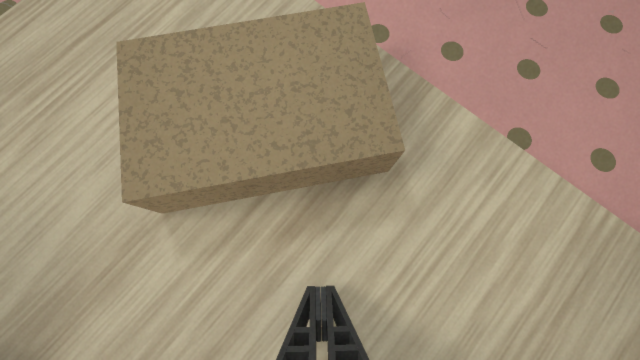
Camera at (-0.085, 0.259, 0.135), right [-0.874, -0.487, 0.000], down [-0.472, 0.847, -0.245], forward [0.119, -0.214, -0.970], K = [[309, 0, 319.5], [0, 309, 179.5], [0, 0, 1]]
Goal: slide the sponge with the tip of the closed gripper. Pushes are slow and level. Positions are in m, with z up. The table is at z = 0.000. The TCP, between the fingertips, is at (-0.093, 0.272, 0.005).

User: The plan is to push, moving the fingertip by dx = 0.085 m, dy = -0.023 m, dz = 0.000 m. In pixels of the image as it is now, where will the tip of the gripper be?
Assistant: (178, 151)

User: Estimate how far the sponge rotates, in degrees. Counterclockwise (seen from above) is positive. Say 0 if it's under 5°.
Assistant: -27
